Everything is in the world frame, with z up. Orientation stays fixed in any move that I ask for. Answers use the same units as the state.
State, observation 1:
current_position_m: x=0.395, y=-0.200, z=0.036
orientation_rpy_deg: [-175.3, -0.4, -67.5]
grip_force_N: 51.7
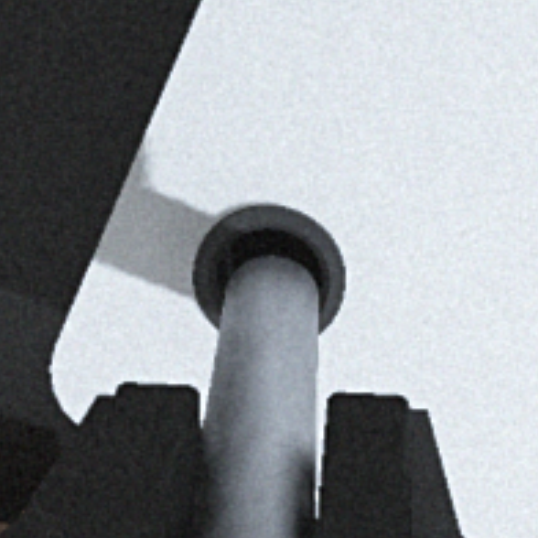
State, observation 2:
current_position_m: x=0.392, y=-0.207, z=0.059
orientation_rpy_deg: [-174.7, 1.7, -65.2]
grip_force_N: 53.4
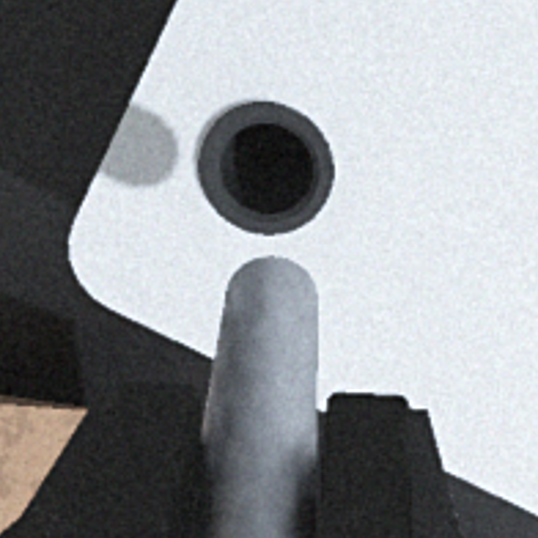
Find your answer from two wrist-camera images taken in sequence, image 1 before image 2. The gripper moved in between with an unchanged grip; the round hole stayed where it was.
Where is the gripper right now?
x=0.392, y=-0.207, z=0.059
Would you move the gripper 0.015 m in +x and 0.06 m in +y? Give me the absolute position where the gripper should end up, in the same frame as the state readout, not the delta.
x=0.407, y=-0.147, z=0.059
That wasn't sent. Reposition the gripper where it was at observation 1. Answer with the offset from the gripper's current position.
x=0.003, y=0.007, z=-0.023
